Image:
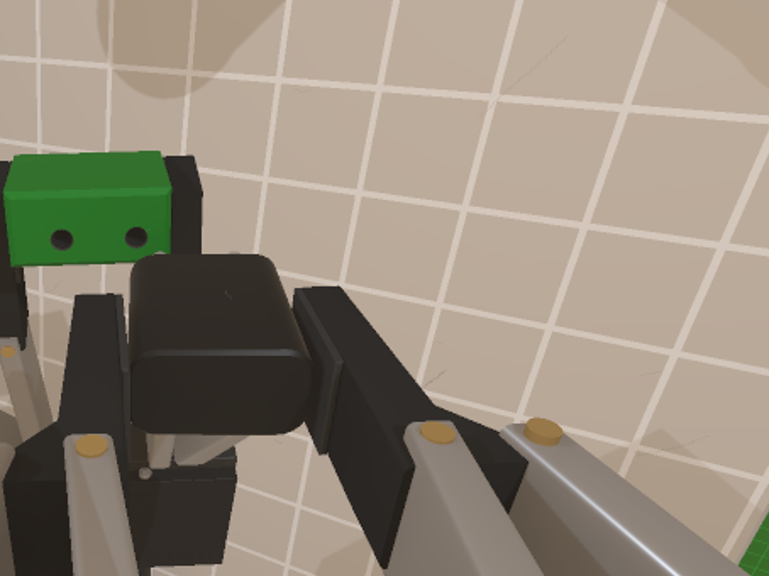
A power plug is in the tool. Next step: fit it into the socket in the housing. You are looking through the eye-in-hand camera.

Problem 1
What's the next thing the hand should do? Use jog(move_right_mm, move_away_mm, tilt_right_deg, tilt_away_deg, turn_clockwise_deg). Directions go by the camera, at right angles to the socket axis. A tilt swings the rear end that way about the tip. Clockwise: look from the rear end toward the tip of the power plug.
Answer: jog(-23.7, -10.0, 4, 1, 0)

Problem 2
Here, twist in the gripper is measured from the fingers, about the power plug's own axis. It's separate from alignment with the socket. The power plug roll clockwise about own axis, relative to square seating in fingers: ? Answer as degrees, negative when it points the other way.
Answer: 0

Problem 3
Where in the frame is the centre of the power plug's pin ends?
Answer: (196, 258)

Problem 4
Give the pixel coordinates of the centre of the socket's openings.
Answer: (99, 238)

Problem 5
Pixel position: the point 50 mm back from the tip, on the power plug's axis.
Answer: (213, 362)

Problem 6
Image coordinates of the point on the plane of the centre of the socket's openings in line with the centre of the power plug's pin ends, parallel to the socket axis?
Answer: (196, 256)

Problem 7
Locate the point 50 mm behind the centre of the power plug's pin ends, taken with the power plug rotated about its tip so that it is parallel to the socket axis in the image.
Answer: (230, 362)
